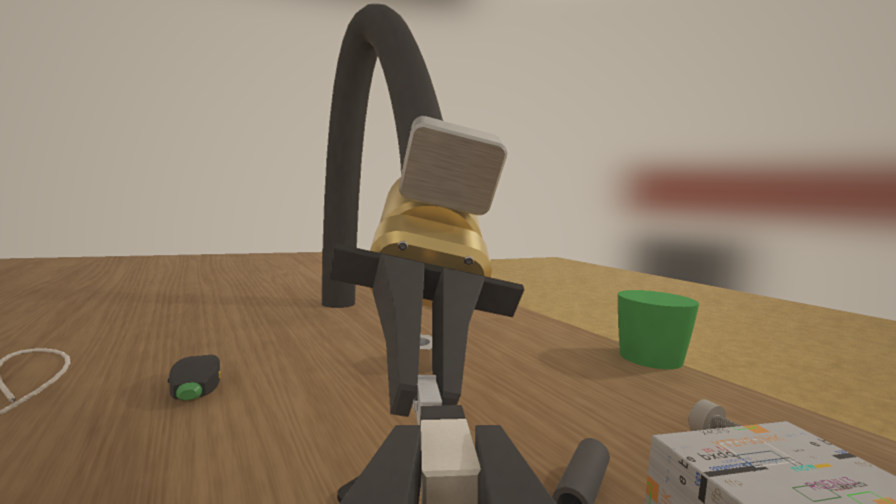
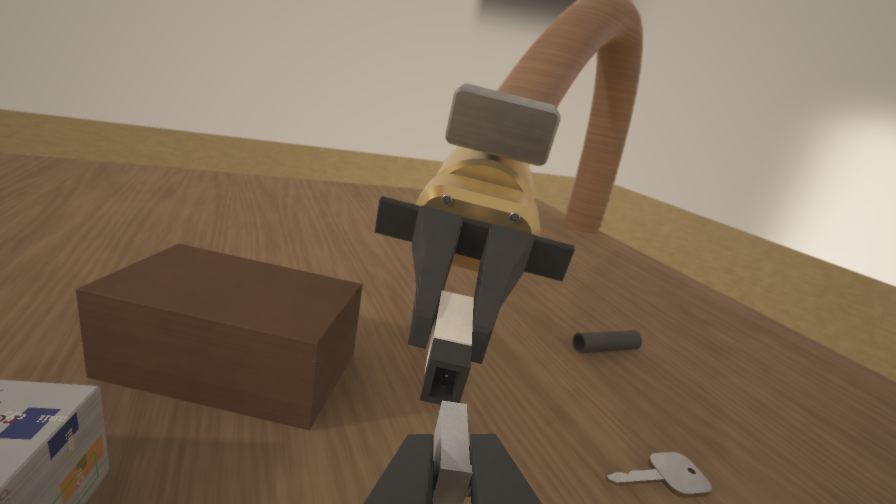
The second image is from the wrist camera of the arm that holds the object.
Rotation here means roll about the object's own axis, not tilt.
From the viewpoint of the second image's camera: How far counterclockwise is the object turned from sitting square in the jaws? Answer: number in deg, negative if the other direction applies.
-11
